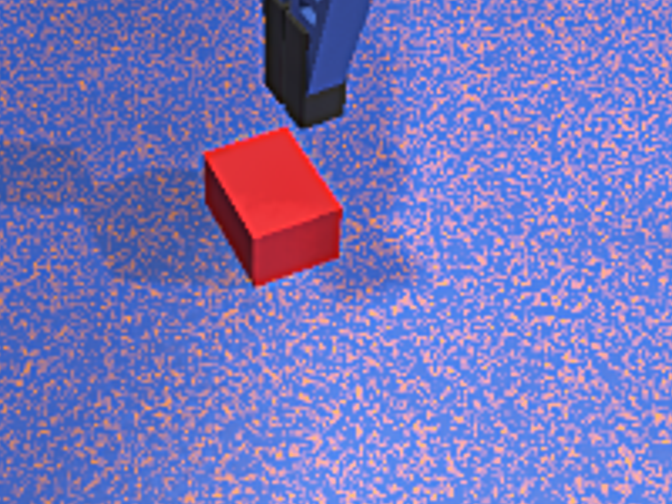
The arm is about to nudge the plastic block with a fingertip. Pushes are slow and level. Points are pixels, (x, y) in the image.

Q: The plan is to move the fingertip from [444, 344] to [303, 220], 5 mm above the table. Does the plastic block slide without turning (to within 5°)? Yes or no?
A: No
